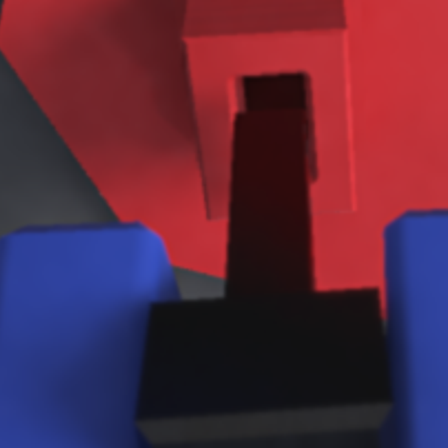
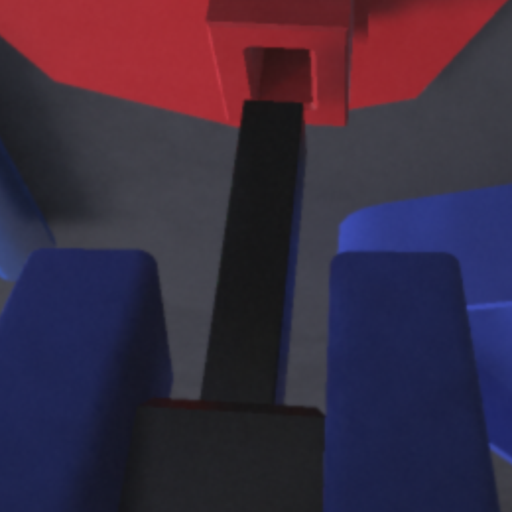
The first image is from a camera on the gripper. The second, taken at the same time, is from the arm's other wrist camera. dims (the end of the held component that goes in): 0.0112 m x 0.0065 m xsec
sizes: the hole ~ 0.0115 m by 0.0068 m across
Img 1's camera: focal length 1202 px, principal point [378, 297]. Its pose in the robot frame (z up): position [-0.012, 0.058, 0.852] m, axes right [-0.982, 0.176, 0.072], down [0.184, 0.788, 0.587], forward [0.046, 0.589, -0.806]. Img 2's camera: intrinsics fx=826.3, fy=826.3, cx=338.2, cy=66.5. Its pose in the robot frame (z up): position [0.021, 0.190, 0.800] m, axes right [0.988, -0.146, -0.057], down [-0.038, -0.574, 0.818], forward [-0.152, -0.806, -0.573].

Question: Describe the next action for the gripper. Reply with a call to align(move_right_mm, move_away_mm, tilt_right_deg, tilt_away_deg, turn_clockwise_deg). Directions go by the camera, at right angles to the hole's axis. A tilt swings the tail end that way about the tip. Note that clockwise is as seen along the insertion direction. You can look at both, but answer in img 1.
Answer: align(0.0, 0.0, 0, 0, 0)
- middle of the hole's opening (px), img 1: [273, 131]
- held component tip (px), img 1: [273, 163]
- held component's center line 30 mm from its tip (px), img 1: [274, 366]
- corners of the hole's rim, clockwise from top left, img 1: [233, 79], [304, 75], [312, 179], [244, 184]
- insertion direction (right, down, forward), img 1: [-0.07, -0.59, 0.81]
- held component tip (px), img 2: [276, 128]
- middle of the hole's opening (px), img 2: [282, 80]
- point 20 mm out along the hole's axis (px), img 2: [263, 241]
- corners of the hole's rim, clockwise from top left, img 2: [248, 49], [309, 52], [312, 108], [257, 105]
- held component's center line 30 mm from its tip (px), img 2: [243, 411]
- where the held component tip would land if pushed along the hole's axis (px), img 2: [282, 80]
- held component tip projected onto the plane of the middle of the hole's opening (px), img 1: [273, 131]
